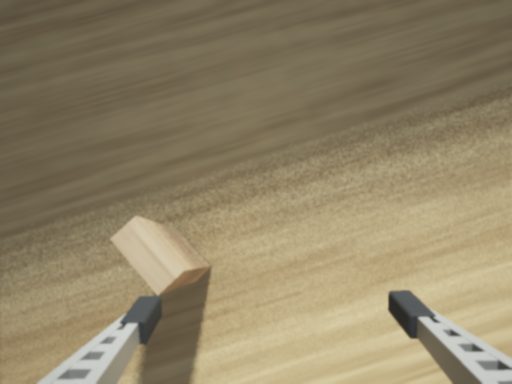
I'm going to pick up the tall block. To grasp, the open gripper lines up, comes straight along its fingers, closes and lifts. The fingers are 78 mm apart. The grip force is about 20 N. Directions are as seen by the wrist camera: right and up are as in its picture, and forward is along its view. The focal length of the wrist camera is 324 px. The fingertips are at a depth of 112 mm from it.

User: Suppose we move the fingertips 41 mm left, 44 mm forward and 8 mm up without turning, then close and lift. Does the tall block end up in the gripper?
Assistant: Yes.

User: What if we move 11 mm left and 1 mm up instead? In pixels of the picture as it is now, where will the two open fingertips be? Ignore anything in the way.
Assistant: [130, 304] and [355, 299]

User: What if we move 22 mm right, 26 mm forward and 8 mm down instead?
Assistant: [232, 302] and [415, 298]

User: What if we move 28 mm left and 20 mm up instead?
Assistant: [82, 249] and [307, 243]

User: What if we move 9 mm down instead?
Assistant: [162, 333] and [387, 328]

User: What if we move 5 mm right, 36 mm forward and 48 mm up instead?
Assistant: [196, 172] and [366, 168]

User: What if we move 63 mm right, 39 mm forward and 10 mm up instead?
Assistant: [321, 254] and [488, 250]
